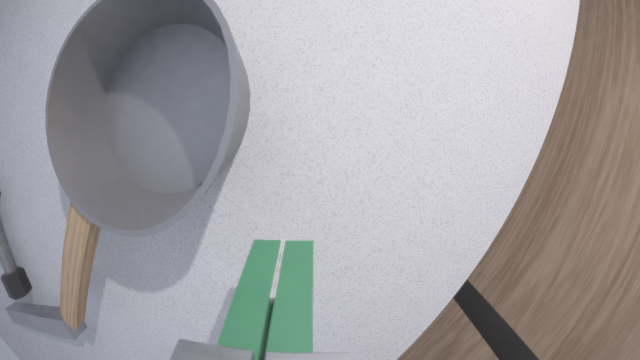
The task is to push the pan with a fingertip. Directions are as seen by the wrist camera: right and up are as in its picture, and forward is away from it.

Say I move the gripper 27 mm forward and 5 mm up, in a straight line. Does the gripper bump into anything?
No.

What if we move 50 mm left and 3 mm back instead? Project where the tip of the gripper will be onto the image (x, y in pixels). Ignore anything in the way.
[193, 251]

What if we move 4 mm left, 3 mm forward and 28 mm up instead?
[277, 200]

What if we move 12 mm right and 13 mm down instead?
[307, 279]

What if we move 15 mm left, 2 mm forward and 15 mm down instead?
[258, 279]

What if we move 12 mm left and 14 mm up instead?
[261, 227]

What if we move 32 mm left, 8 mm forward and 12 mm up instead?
[229, 227]

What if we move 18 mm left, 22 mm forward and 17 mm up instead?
[259, 216]
